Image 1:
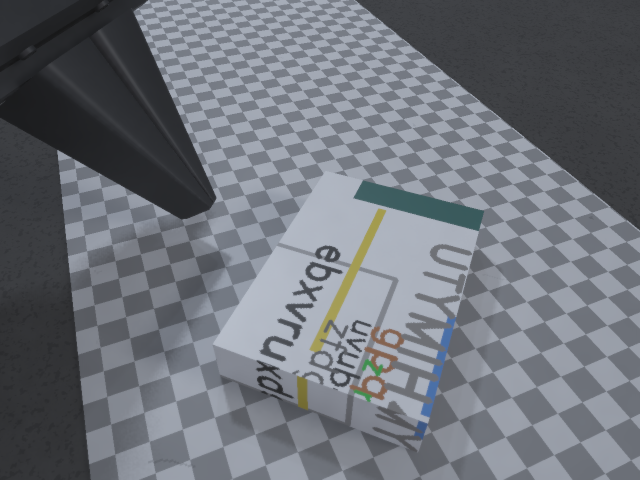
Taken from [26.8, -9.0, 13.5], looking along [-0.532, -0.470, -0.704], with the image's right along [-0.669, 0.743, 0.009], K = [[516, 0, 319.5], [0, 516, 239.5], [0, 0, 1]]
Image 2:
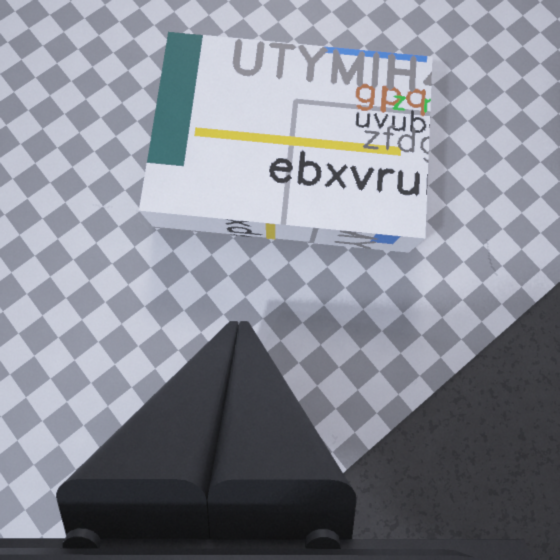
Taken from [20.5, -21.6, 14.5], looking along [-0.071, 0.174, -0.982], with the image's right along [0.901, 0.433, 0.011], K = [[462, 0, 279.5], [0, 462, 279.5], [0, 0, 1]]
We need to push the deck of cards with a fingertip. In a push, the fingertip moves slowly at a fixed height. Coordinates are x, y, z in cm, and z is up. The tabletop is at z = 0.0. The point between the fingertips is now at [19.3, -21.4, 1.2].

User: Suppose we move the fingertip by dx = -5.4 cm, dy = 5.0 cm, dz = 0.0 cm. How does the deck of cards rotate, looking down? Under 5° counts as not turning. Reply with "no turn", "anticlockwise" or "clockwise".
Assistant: clockwise
